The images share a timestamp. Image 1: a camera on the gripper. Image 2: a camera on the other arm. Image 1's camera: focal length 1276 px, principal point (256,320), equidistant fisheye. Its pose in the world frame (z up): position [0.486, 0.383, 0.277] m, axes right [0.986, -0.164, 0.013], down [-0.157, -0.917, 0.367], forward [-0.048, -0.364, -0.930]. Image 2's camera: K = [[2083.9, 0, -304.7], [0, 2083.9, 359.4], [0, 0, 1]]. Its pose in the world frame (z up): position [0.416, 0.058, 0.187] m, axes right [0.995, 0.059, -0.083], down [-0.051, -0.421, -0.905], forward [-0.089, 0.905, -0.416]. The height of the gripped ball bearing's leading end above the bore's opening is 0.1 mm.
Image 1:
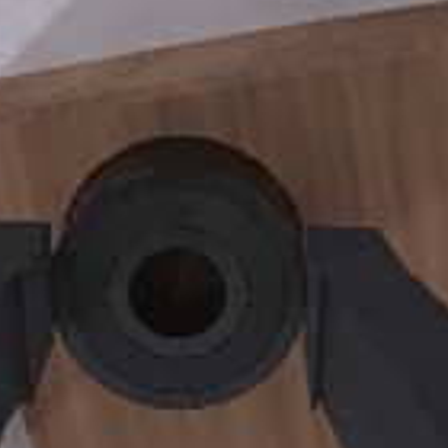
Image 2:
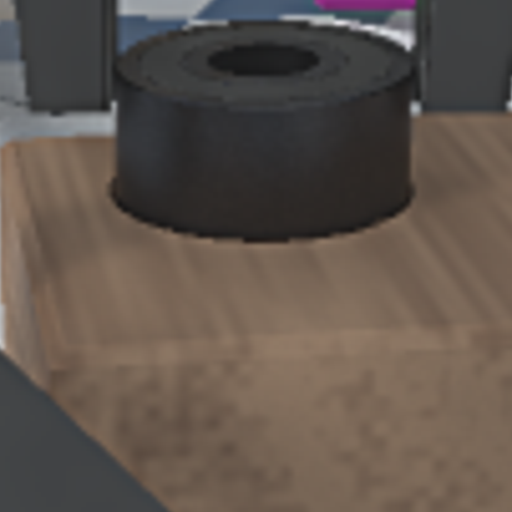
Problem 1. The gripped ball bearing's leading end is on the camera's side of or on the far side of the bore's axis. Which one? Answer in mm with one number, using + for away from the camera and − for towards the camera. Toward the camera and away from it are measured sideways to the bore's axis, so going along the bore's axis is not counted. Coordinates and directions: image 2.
0.0

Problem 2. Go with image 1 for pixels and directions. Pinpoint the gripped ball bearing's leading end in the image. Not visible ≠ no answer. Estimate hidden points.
(182,255)

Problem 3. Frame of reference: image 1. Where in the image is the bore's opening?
(182,255)

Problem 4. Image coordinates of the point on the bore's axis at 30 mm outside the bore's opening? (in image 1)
(173,326)

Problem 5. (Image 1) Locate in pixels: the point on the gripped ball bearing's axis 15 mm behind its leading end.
(178,288)

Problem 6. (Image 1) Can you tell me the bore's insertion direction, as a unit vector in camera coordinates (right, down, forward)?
[-0.01, -0.37, 0.93]

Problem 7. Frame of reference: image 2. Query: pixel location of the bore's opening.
(259,187)

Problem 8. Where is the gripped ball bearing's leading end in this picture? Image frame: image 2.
(259,186)

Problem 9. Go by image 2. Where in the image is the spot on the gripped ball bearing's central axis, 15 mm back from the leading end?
(262,76)

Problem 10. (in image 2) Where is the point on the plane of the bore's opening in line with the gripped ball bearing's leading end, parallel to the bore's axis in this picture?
(259,187)

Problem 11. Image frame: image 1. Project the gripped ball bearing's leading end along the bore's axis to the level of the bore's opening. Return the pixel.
(182,255)
